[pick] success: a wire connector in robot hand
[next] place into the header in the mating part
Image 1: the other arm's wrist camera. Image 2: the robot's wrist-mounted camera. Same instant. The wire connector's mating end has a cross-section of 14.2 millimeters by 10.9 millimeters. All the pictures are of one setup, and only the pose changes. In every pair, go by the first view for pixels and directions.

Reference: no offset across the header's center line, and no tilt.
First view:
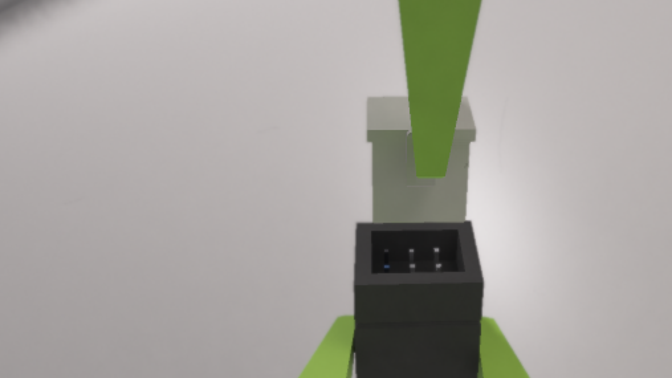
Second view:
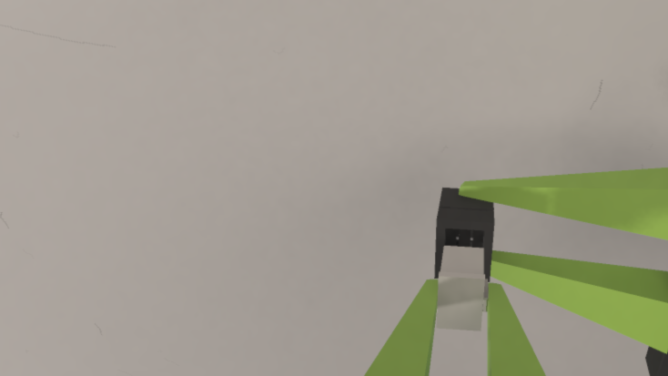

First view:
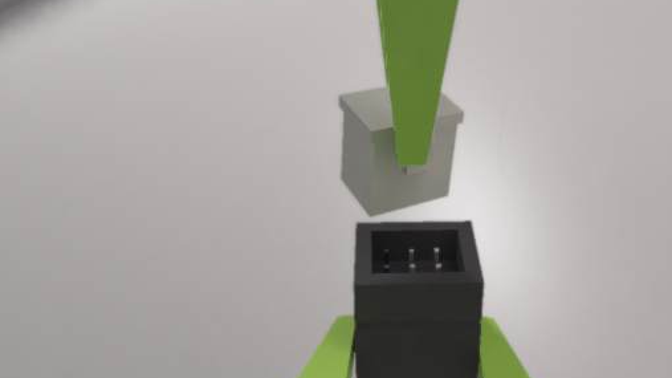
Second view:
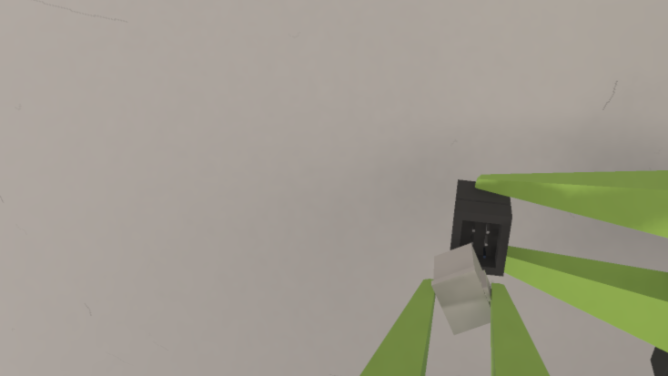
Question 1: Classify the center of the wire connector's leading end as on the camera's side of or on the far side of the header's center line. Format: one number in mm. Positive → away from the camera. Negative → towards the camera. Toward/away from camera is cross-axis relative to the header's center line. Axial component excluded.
4.4
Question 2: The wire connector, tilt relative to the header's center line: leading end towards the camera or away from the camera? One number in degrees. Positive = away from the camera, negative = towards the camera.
4
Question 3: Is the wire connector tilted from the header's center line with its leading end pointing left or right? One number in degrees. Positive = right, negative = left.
-4

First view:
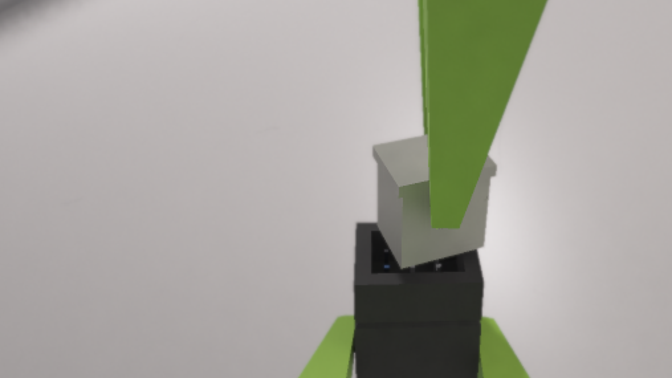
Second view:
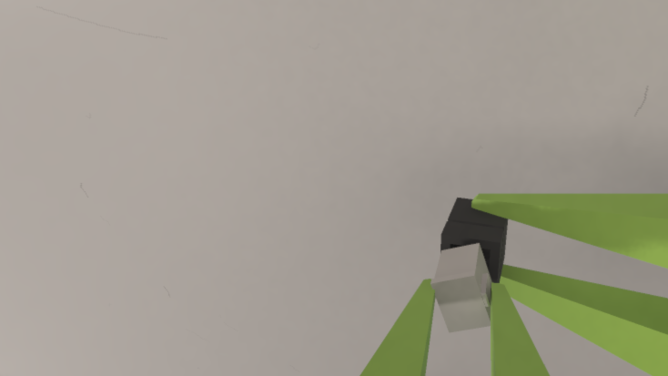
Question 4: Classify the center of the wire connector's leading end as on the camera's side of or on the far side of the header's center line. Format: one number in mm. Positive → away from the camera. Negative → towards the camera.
0.2
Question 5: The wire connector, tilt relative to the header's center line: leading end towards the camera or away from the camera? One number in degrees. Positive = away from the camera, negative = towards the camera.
5
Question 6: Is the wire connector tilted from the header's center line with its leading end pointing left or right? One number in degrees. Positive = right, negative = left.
-1

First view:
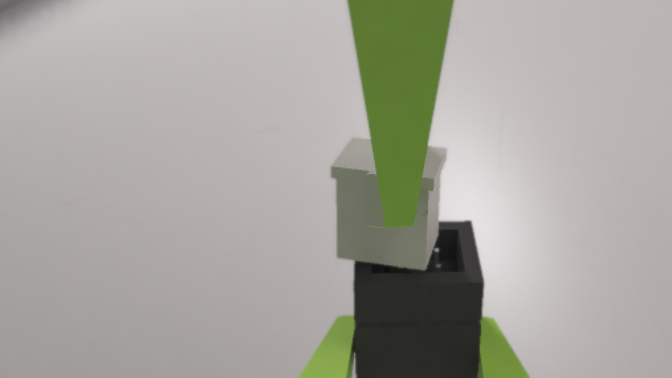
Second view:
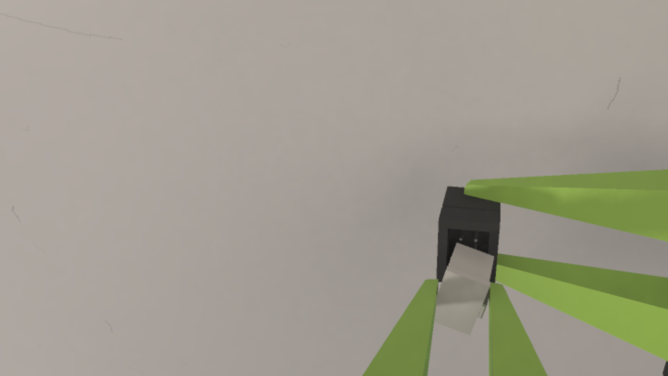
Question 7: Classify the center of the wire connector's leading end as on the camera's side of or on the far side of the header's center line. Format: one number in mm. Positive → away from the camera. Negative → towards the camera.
-0.6
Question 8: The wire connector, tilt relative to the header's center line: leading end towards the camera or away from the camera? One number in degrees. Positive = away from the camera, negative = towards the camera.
-5
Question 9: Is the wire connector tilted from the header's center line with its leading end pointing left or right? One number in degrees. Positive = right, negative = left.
-1

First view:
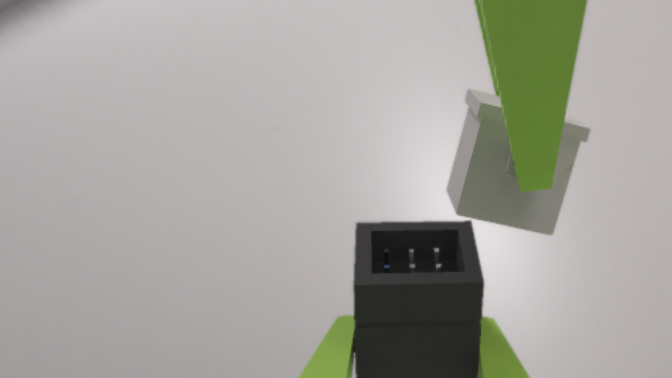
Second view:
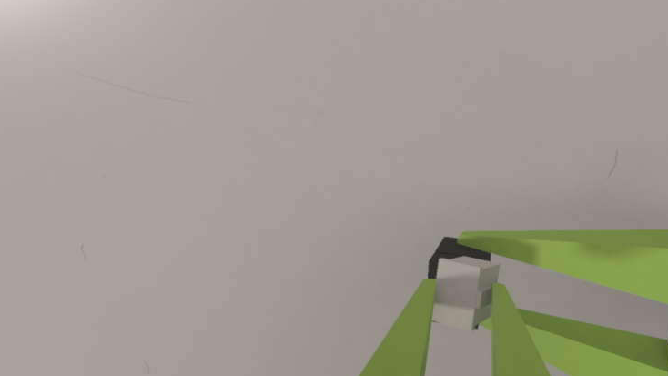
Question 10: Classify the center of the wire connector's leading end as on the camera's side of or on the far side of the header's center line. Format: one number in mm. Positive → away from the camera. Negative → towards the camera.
-7.8
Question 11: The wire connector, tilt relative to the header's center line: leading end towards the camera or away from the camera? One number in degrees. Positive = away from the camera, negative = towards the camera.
-16
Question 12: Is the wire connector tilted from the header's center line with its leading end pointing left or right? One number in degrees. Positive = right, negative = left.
-12

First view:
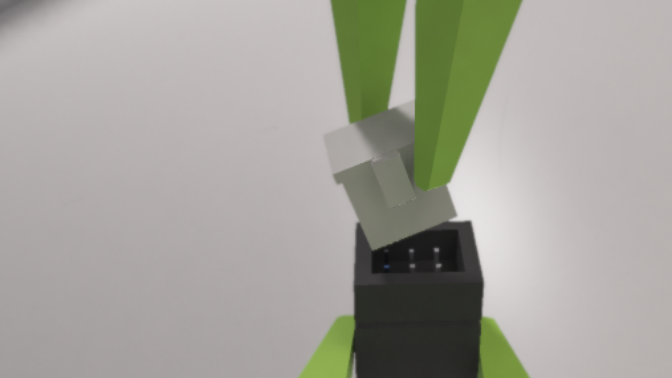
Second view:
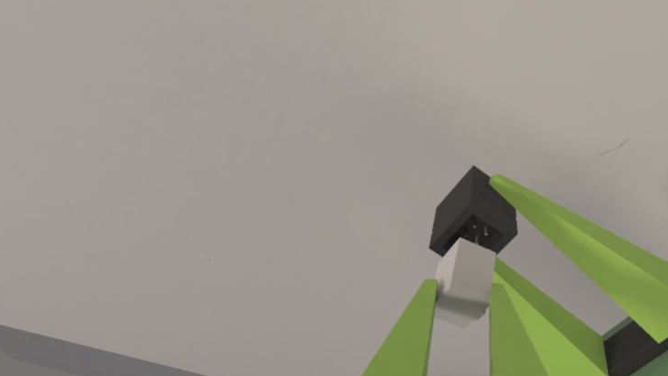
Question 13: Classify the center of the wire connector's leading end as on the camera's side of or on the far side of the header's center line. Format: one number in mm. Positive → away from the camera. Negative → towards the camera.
0.7
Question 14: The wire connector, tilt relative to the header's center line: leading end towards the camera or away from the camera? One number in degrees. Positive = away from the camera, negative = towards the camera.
7
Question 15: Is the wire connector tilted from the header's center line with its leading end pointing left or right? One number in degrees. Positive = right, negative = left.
18
